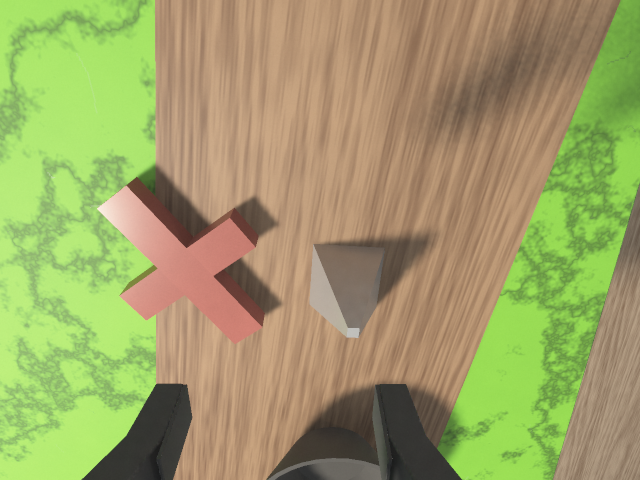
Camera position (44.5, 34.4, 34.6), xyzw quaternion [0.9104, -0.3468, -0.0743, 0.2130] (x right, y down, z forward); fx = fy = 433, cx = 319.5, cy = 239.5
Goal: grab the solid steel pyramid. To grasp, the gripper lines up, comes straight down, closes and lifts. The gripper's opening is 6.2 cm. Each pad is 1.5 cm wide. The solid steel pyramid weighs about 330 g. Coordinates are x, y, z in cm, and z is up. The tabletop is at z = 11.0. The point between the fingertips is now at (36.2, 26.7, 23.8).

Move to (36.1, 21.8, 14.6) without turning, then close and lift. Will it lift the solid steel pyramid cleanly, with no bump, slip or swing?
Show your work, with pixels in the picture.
Open fingertips: (297, 322) and (406, 322)
Their height above the table: 3.6 cm
Way in: clear.
The fingers overlap it by 2.0 cm from their tips.
Width at the pads: 1.9 cm
Once gripped, the pads press on it about 20° from head-on.
Weight: about 330 g
Center of mass: (347, 290), 0.5 cm horizontally from the middle of where it's gripped
The pads can hold that.
Answer: Yes.
